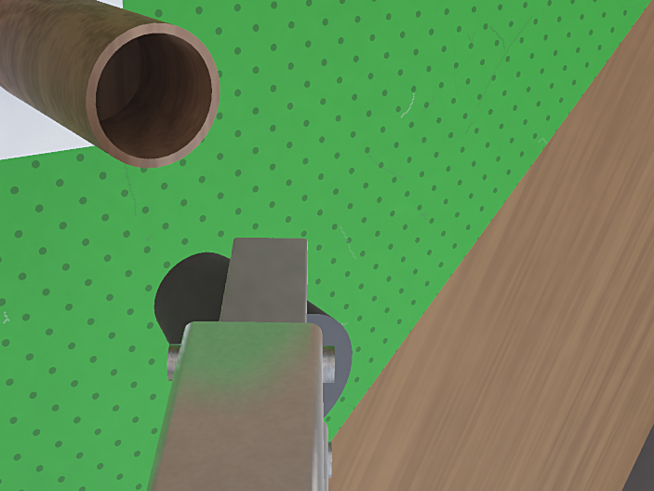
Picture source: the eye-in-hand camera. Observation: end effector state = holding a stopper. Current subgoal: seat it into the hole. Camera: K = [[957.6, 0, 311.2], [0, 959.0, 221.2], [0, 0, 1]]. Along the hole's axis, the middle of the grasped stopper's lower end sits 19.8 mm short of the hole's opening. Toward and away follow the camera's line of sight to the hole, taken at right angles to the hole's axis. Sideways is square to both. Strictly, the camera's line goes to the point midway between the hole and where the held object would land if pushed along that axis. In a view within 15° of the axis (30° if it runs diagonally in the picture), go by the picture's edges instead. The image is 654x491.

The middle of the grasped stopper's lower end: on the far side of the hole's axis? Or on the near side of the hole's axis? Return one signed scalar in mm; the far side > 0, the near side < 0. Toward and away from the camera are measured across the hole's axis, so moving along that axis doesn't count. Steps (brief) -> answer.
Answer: Leading end at [197, 295], hole at [155, 97]
Gap along the axis ≈ 19.8 mm
Pushed straight in, it lands at [154, 262]
Its miss has a component of 86.8 px to the far side
Scale that way ≈ 4.09 px/mm
Offset = 86.8 / 4.09 = 21.2 mm
=> 21.2

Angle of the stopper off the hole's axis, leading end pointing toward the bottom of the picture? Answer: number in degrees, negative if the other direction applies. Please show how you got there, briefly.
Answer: Leading end at [197, 295]
10 mm back along its center line: [221, 318]
If it were straight, that would be at [221, 314]
The difference has a component of 3.5 px toward the bottom of the picture
At about 5.14 px/mm, that's 3.5 / 5.14 = 0.7 mm
Its rear end leans asin(0.7 / 10) = 4° that way, so its leading end points toward the top of the picture
=> -4

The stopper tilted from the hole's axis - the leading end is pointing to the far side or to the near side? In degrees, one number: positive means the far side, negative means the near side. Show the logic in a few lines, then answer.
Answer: Leading end at [197, 295]
10 mm back along its center line: [221, 318]
If it were straight, that would be at [221, 314]
The difference has a component of 2.6 px to the far side
At about 4.03 px/mm, that's 2.6 / 4.03 = 0.6 mm
Its rear end leans asin(0.6 / 10) = 3° that way, so its leading end points to the near side
=> -3
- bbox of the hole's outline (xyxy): [95, 33, 211, 158]
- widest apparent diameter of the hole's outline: 128 px
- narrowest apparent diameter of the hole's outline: 114 px
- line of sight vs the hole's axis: 28 degrees
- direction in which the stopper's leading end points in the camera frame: [-0.57, -0.39, 0.73]
